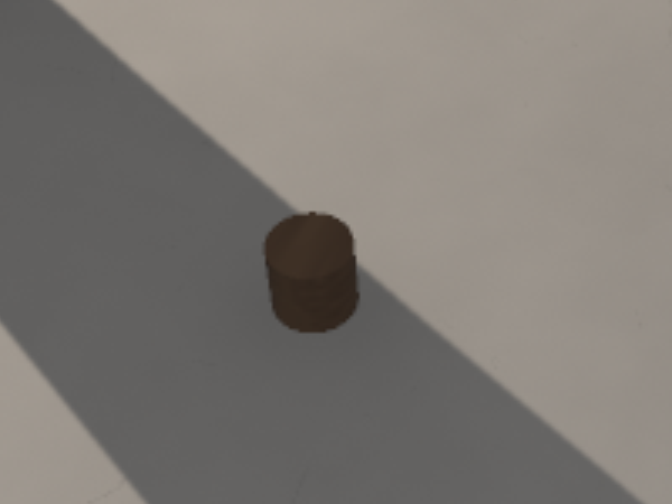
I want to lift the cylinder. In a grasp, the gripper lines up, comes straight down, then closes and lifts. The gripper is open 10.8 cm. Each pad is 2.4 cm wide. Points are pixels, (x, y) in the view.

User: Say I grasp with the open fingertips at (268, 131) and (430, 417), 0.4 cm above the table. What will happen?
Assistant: It's held firmly, and lifts cleanly.
